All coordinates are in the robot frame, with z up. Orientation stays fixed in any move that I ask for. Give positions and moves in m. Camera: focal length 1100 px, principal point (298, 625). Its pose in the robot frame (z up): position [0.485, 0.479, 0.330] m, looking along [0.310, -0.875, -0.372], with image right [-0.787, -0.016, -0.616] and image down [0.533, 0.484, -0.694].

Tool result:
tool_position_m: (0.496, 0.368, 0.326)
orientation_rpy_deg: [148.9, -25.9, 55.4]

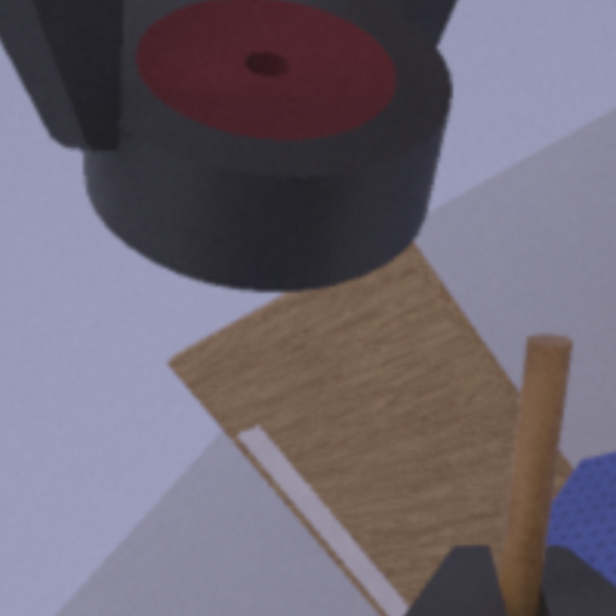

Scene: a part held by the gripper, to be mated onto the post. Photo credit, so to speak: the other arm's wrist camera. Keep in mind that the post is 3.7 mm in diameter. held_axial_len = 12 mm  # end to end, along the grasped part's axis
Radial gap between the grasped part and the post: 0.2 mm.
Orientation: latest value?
[148.9, -25.9, 55.4]
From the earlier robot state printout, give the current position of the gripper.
(0.496, 0.368, 0.326)
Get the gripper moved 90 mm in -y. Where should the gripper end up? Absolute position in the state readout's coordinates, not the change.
(0.496, 0.278, 0.326)
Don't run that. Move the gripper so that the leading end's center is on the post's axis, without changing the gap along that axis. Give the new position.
(0.477, 0.392, 0.311)
